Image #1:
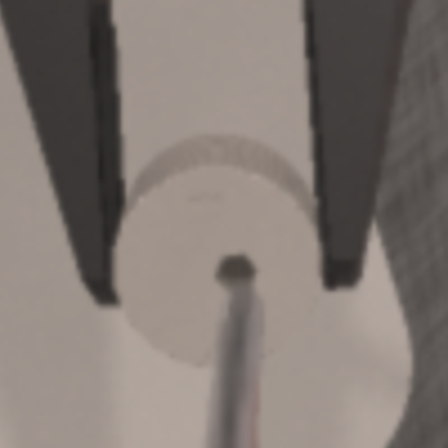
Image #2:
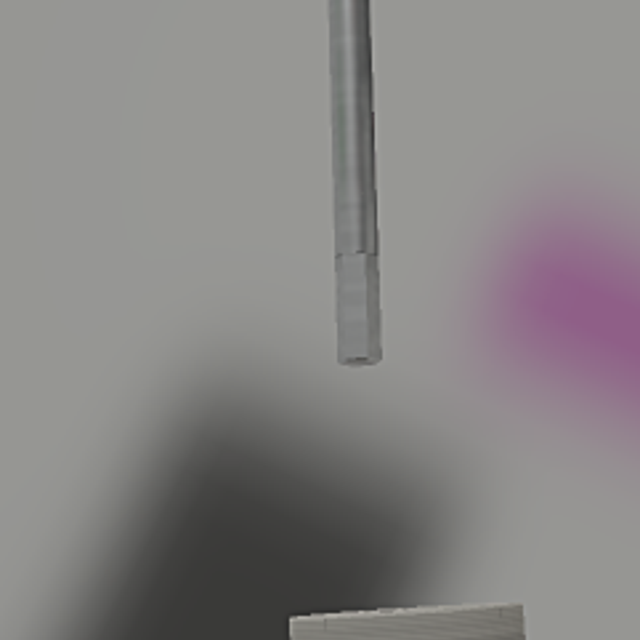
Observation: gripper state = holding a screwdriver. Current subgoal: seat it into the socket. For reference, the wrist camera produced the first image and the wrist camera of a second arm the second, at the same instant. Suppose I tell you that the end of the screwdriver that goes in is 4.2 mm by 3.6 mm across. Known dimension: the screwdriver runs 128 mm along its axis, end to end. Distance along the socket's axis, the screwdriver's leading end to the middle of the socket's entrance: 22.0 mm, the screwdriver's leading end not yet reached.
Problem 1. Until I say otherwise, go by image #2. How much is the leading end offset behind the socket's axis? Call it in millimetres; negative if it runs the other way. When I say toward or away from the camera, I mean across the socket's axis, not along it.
-3
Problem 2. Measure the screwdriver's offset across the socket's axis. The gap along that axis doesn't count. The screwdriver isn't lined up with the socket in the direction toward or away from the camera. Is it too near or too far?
Too near
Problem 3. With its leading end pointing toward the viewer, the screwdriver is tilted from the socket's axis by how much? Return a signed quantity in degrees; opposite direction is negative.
+1
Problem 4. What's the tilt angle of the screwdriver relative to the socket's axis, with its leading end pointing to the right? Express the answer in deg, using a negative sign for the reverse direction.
-1
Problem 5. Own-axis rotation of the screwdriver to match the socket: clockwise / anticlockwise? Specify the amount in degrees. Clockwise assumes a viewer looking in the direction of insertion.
11° anticlockwise
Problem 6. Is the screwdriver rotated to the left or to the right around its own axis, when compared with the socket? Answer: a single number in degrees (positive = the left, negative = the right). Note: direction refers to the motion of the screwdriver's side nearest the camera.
+11
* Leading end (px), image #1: (242, 304)
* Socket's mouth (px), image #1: (236, 273)
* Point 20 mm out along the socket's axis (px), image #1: (233, 330)
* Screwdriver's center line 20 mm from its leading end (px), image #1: (236, 372)
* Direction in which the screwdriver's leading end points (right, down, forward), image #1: [0.00, -0.34, 0.94]
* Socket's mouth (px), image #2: (385, 611)
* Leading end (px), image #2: (359, 363)
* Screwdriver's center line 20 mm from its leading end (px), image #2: (353, 155)
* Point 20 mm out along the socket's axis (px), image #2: (374, 388)
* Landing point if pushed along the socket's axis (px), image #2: (371, 612)
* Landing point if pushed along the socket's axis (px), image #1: (244, 243)
